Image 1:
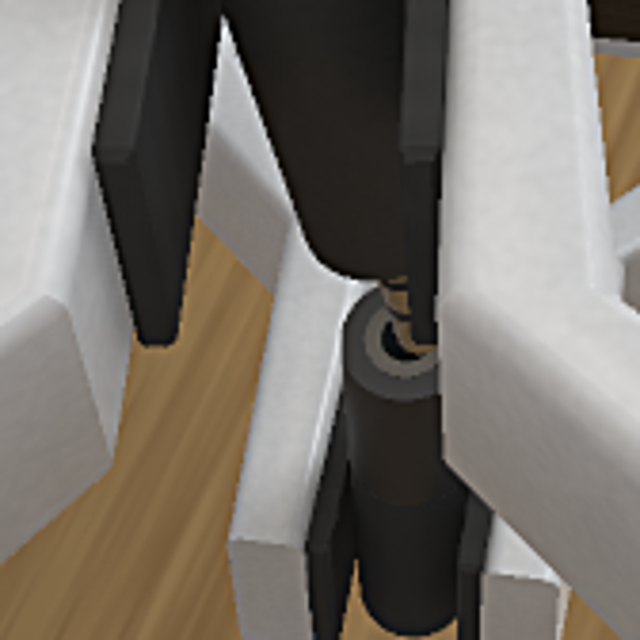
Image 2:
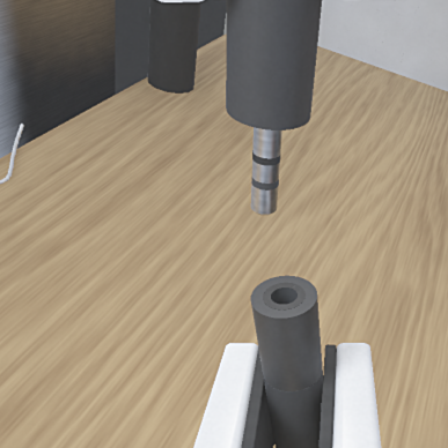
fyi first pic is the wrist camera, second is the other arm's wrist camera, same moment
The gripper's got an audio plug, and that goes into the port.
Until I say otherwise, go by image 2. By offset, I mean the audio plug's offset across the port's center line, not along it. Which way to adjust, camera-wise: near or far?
Near.
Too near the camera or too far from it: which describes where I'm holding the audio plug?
Too far from it.
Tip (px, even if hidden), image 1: (424, 333)
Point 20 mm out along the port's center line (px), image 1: (401, 168)
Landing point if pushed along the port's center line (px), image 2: (271, 271)
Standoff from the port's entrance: 10.5 mm
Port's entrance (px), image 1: (407, 337)
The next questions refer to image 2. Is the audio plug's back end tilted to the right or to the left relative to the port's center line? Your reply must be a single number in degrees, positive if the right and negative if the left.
+9
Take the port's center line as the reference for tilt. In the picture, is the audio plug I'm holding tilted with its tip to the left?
Yes
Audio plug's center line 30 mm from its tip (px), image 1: (332, 36)
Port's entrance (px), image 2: (284, 296)
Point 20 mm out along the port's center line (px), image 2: (269, 167)
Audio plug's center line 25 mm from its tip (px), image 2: (273, 14)
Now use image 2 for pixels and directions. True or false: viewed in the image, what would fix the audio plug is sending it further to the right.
True
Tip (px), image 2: (263, 210)
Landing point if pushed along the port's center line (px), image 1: (426, 416)
